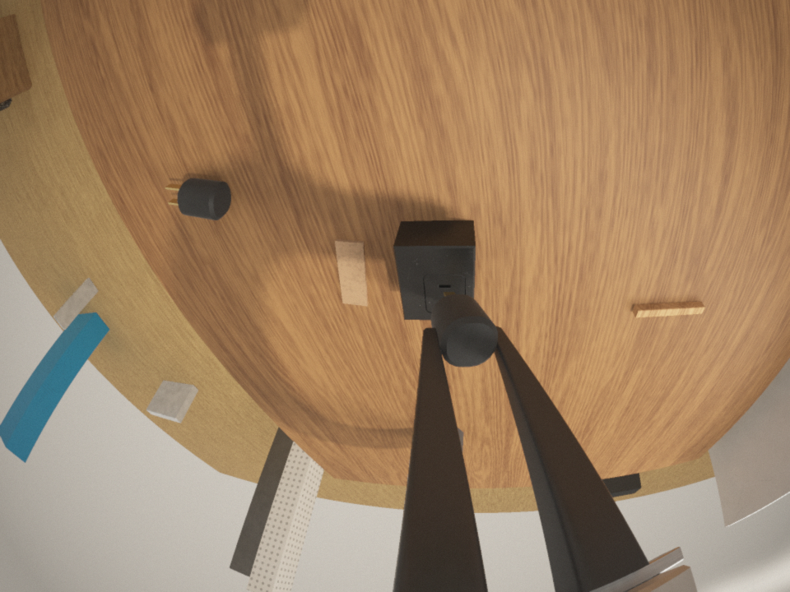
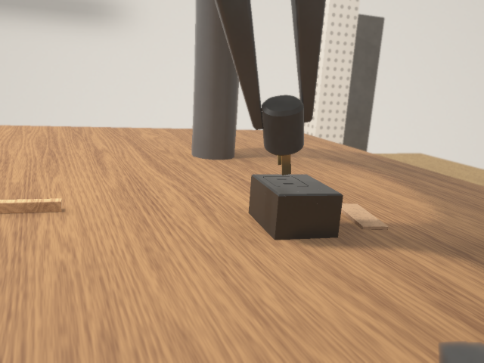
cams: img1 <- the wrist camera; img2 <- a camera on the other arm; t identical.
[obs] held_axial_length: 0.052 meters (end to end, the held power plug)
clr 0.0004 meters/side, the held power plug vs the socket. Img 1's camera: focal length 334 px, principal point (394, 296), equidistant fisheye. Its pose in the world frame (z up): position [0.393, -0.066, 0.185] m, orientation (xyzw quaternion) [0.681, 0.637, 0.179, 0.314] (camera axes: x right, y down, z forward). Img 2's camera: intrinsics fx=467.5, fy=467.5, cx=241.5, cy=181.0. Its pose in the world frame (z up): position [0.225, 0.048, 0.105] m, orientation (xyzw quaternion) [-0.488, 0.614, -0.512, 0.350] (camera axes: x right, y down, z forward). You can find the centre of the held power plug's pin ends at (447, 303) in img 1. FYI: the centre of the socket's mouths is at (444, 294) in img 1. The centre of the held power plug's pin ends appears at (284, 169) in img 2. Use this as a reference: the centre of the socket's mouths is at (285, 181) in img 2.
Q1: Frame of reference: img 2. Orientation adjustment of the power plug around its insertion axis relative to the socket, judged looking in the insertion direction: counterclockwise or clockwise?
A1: counterclockwise
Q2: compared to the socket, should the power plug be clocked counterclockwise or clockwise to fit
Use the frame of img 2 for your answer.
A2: counterclockwise
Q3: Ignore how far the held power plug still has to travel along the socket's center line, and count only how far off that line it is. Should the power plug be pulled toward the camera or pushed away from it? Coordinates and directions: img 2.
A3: pushed
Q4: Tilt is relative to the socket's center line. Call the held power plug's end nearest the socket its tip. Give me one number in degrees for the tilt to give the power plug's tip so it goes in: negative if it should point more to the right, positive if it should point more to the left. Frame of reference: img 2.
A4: +5°
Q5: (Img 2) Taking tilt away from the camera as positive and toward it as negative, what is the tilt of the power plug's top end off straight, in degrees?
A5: -24°
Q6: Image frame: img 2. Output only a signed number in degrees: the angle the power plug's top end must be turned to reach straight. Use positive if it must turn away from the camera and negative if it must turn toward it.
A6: 24
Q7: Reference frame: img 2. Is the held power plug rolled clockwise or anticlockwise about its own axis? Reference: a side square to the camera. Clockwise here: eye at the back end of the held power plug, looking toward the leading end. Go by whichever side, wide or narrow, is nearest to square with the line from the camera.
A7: anticlockwise
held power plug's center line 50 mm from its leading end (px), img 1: (469, 342)
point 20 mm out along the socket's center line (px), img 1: (443, 318)
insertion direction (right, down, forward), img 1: [0.16, -0.66, 0.74]
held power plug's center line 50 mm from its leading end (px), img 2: (282, 105)
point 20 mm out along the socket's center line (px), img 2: (287, 153)
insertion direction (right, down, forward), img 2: [-0.07, 0.97, 0.23]
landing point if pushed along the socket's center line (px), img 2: (283, 181)
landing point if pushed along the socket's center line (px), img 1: (448, 292)
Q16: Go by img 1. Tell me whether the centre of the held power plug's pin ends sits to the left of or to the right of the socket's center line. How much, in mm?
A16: right, 2.1 mm
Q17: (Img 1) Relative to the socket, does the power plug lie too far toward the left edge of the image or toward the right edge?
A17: It lies too far toward the right edge.
